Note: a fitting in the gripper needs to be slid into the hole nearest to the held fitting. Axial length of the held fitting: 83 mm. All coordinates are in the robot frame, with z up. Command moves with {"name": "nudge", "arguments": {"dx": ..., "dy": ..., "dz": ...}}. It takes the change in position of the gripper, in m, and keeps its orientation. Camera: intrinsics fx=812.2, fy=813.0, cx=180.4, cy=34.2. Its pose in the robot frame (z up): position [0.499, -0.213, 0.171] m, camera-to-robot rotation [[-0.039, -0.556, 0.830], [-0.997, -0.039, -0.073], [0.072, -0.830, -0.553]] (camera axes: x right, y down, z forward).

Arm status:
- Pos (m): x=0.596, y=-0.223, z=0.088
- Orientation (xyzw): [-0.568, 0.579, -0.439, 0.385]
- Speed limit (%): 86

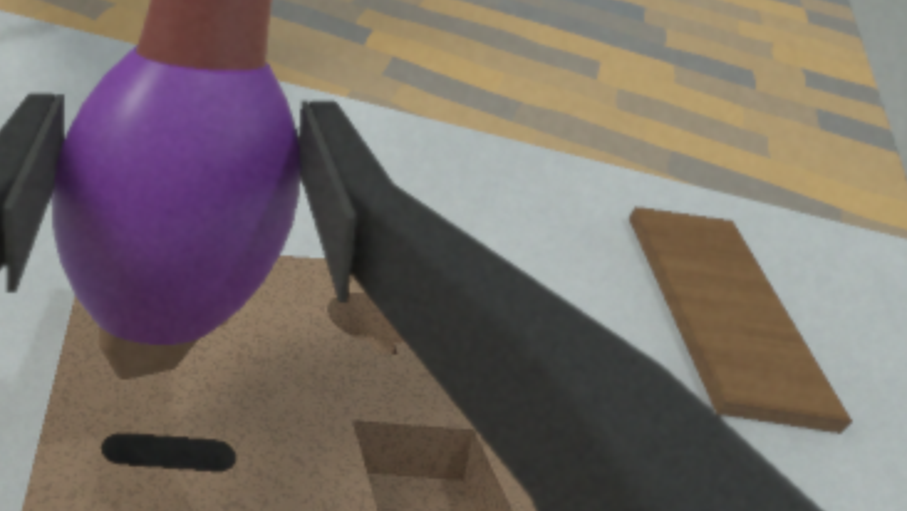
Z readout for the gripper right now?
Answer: 0.088 m
